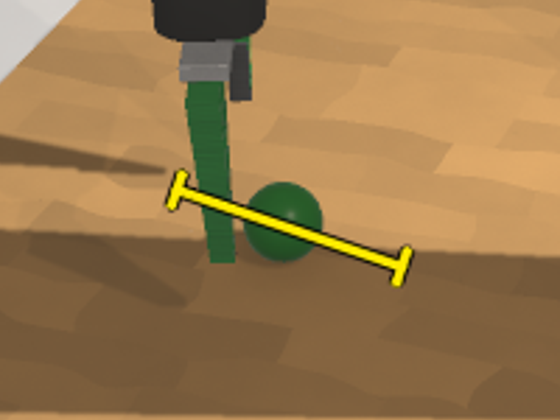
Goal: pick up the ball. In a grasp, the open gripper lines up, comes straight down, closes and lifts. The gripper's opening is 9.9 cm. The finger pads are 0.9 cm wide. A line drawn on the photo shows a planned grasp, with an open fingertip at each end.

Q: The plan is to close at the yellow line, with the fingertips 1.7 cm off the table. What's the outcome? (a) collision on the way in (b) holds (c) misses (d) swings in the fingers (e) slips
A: b
